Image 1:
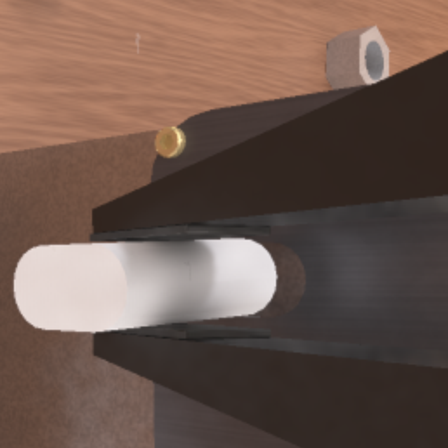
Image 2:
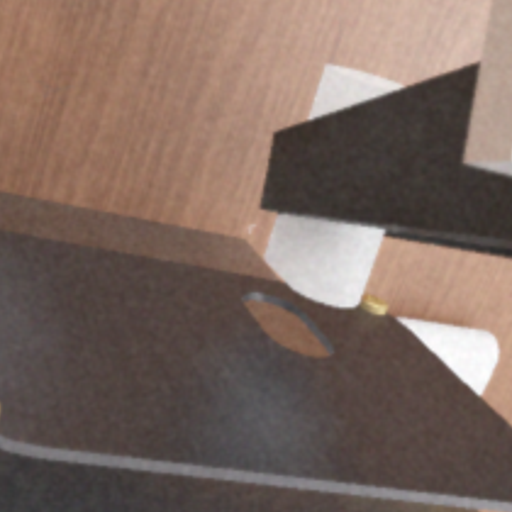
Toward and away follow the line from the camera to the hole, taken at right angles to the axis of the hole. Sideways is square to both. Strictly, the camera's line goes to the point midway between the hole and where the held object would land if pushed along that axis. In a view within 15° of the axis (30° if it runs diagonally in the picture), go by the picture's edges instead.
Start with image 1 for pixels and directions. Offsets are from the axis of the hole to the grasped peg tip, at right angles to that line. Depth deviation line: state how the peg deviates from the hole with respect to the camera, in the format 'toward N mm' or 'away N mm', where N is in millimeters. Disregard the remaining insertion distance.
toward 0.7 mm
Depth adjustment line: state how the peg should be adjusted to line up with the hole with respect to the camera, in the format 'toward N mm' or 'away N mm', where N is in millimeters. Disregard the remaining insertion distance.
away 0.7 mm
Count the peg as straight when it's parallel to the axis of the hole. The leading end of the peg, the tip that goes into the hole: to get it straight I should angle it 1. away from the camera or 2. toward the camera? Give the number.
1
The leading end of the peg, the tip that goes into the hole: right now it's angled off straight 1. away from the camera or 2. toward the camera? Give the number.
2
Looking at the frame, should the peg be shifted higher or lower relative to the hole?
Lower
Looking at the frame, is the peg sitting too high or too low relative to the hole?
Too high
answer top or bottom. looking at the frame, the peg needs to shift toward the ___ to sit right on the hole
bottom
